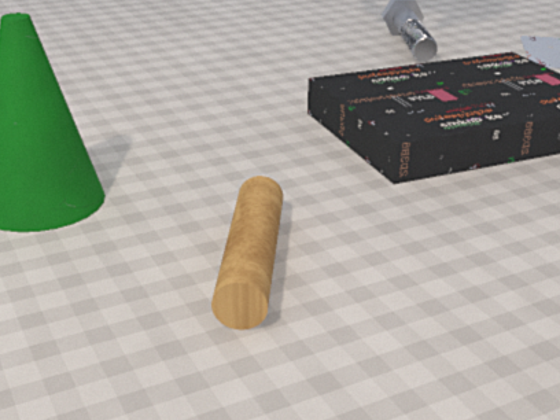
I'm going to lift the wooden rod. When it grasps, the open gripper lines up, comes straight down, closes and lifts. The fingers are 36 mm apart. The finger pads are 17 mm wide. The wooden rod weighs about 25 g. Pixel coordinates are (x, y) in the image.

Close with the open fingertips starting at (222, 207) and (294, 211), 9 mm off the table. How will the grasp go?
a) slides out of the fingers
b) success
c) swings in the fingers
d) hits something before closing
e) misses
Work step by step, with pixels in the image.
Way in: clear.
The fingers overlap it by 14 mm from their tips.
Width at the pads: 23 mm
Once gripped, the pads press on it head-on.
Weight: about 25 g
Center of mass: (251, 245), 39 mm horizontally from the middle of where it's gripped
The pads can hold that.
Answer: b
